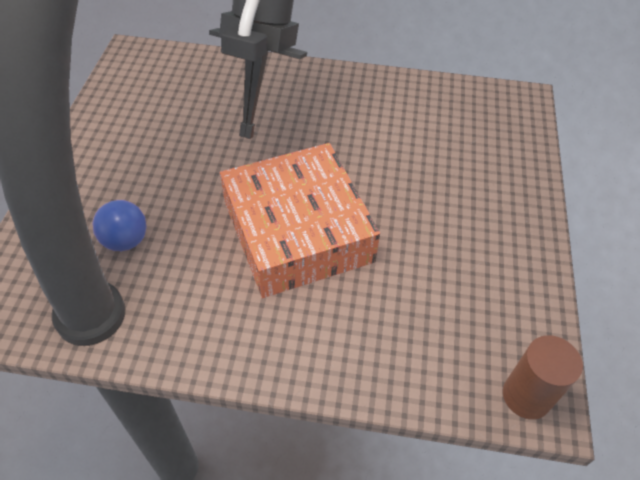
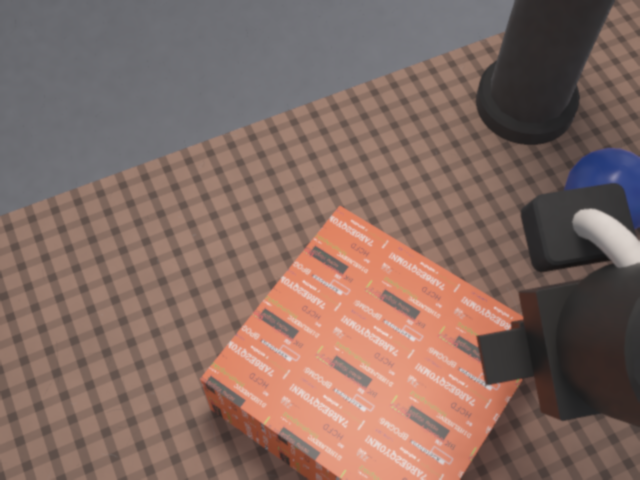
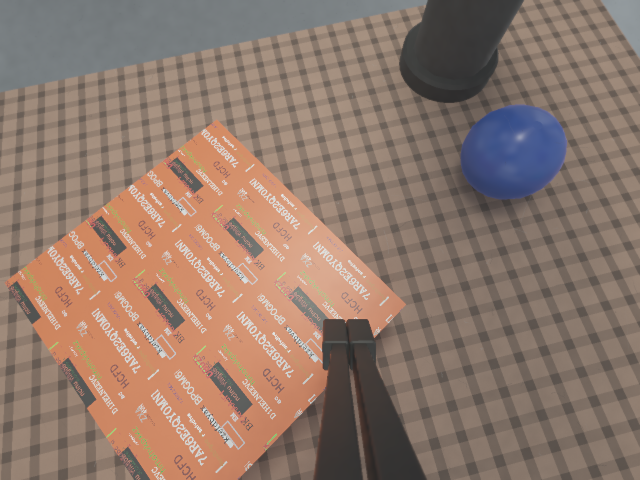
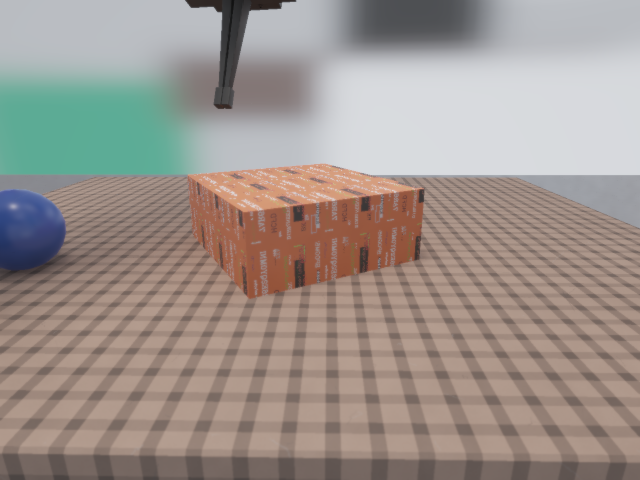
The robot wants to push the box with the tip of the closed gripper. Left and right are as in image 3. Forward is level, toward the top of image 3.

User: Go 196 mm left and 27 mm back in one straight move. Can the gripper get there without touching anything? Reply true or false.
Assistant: true
